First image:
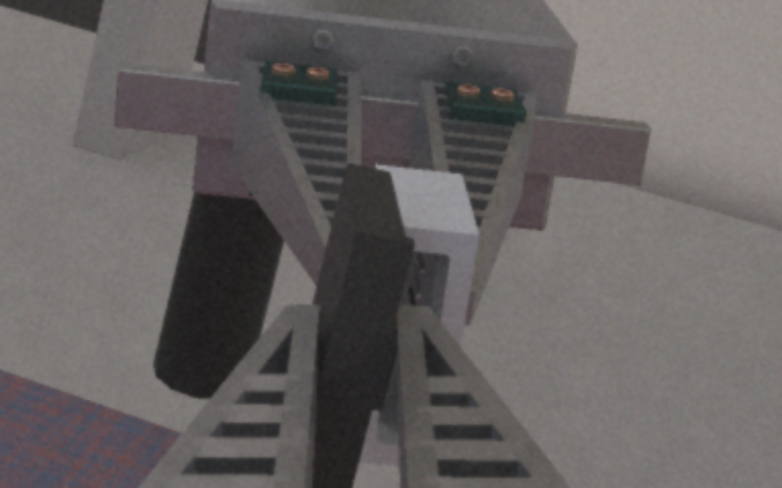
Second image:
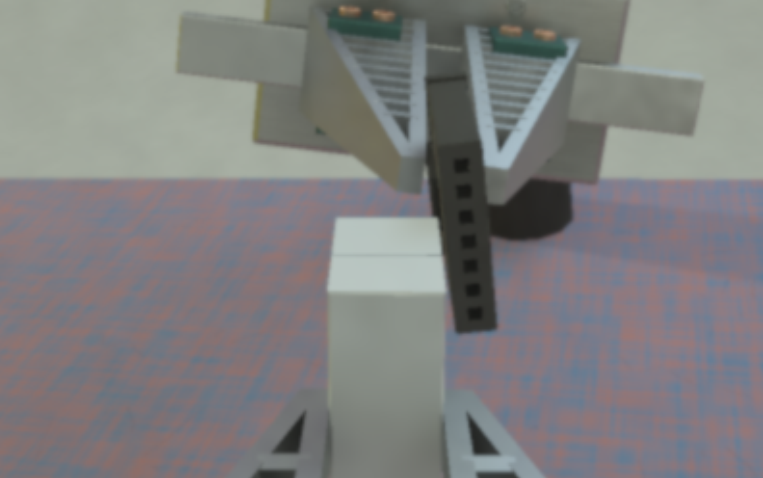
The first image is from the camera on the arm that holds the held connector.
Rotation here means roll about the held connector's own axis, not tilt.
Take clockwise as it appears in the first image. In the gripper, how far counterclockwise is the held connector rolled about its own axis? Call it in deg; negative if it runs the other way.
-12.9

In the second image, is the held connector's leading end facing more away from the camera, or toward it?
Toward
